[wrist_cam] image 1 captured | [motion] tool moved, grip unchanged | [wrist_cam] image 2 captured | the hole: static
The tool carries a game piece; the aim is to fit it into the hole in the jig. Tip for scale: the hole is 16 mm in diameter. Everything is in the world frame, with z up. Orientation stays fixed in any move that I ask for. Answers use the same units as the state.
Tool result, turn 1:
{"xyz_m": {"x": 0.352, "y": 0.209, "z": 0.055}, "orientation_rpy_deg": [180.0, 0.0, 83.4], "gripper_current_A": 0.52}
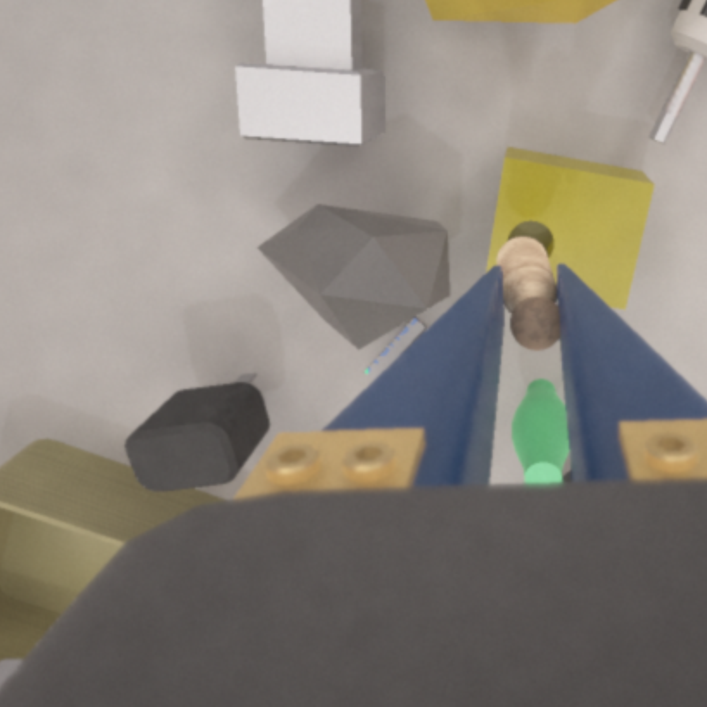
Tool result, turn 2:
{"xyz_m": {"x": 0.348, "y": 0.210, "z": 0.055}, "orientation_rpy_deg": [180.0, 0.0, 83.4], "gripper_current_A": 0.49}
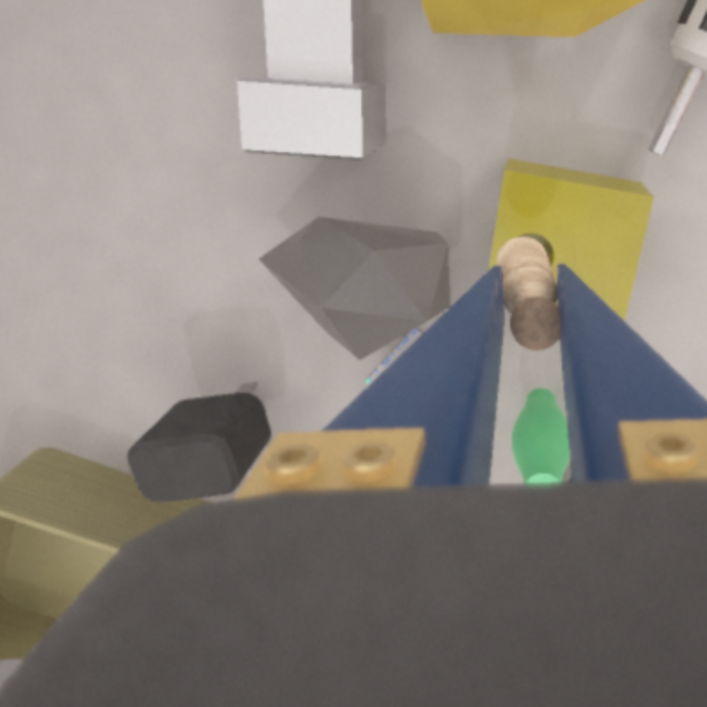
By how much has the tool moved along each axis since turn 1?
{"x": -0.004, "y": 0.001, "z": 0.000}
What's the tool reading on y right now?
0.210
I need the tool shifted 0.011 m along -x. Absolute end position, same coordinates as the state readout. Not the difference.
{"x": 0.337, "y": 0.210, "z": 0.055}
